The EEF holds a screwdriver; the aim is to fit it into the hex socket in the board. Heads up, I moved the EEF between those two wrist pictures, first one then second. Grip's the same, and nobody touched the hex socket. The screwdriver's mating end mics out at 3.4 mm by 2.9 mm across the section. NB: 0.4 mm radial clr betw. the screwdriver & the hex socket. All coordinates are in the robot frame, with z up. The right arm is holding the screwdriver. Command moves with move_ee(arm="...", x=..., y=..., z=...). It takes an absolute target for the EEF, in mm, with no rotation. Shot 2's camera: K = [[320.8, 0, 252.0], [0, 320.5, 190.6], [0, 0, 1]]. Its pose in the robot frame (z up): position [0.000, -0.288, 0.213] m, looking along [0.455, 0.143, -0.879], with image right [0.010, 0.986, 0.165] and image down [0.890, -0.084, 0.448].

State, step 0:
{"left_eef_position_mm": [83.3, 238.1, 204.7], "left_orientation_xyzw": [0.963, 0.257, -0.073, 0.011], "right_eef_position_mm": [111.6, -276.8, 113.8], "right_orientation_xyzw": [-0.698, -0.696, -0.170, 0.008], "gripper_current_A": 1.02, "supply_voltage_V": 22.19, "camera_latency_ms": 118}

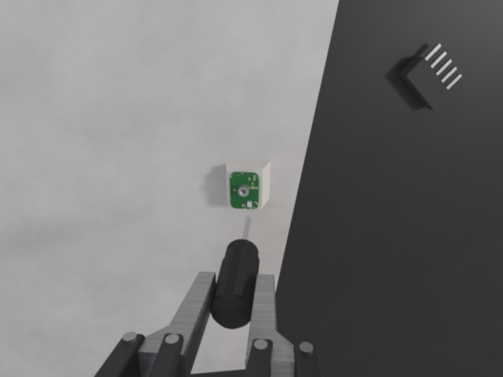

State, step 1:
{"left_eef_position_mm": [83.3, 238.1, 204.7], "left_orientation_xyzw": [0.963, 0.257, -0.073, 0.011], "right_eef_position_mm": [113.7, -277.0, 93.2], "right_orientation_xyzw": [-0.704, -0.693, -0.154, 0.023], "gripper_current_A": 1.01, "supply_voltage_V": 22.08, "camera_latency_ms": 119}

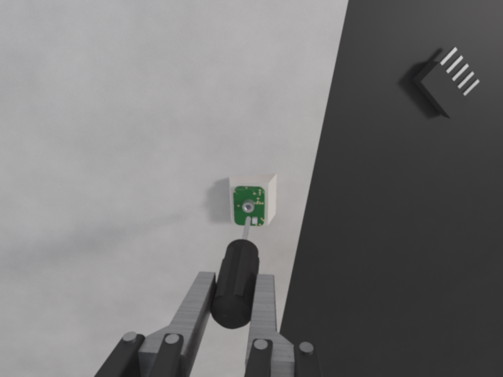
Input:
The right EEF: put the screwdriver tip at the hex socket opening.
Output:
move_ee(arm="right", x=111.2, y=-275.7, z=83.4)
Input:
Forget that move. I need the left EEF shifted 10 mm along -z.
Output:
move_ee(arm="left", x=83.3, y=238.1, z=194.7)
